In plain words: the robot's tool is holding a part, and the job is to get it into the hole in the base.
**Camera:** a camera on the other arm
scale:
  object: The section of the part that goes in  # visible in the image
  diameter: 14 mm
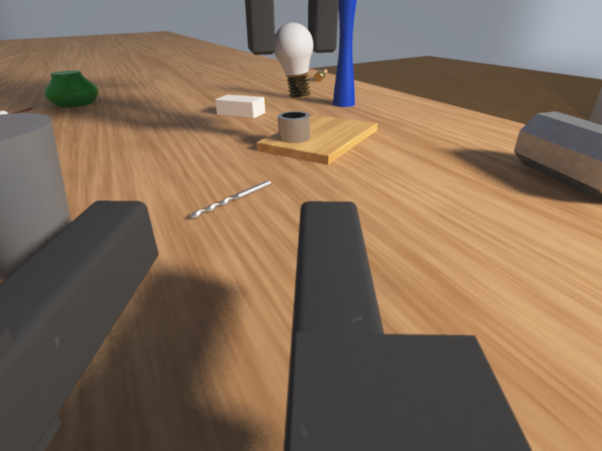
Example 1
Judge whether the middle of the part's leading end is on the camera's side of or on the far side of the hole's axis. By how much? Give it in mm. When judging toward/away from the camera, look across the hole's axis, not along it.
Unclear from this view: somewhere between 6.0 mm to the camera's side and 5.0 mm to the far side. A closer look or another angle would help.
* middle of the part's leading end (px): x=300, y=96
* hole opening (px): x=293, y=115
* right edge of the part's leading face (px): x=310, y=94
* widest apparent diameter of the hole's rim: 24 px
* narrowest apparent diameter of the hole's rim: 6 px
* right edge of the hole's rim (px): x=305, y=114
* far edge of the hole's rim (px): x=293, y=112
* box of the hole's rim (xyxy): [281, 112, 305, 118]
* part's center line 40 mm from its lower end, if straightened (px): x=298, y=24
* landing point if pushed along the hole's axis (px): x=300, y=113
